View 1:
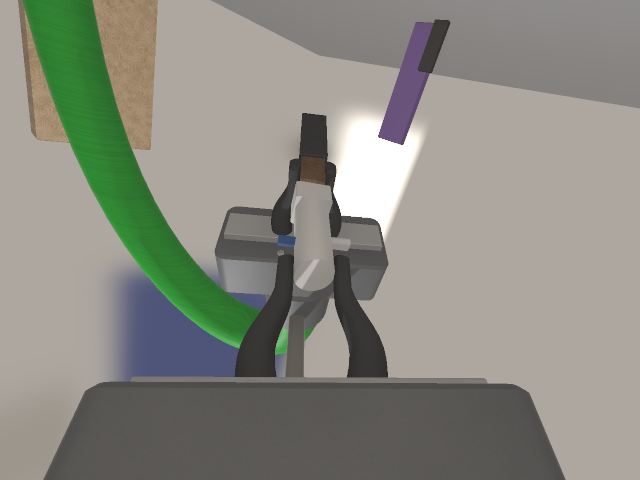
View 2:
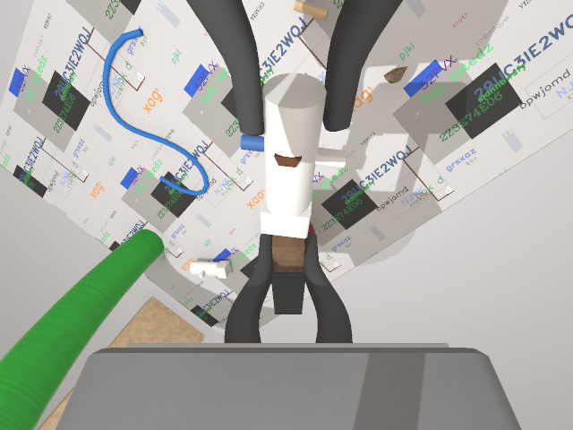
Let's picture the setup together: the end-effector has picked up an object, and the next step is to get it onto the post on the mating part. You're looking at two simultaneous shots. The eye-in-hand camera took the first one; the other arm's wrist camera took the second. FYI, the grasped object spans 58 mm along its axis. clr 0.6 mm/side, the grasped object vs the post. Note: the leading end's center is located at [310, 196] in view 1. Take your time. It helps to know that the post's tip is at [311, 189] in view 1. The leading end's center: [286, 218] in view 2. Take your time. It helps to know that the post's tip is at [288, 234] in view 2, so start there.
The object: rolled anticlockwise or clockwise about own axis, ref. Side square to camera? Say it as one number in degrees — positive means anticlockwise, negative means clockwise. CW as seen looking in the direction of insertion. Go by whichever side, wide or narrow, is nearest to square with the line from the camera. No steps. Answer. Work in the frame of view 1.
-14
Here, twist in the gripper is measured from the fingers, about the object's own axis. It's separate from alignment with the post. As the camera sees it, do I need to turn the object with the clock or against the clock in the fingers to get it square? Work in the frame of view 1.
against
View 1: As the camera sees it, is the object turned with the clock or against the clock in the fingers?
with
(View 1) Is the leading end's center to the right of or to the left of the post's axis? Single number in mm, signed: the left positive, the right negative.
0.7
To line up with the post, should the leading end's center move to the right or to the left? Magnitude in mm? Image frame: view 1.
0.7 mm right
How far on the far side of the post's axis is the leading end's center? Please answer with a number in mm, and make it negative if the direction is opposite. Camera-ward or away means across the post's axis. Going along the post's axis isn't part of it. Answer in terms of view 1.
-1.8
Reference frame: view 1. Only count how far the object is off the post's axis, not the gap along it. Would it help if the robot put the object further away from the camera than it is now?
Yes
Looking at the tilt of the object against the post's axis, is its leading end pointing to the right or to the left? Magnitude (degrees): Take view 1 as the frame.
3 deg left
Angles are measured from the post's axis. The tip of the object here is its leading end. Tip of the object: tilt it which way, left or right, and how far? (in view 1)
3° to the right
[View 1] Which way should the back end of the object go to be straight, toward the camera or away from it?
Away from the camera, by 2°.
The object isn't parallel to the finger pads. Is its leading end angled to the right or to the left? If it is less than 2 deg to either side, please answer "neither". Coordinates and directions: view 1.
Left
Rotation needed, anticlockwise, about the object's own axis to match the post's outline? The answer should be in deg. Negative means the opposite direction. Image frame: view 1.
7
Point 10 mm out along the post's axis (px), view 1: [311, 200]
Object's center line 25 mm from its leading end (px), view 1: [311, 225]
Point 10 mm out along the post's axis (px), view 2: [288, 221]
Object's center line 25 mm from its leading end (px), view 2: [289, 176]
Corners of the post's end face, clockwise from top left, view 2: [273, 221], [303, 221], [304, 247], [271, 247]
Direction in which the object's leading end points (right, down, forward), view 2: [-0.05, 0.66, 0.75]
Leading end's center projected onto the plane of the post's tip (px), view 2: [286, 231]
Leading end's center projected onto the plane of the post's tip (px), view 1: [310, 187]
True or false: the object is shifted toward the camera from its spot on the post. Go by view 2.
False
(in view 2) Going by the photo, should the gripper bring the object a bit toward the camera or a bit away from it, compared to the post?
A bit toward the camera, 1.8 mm.
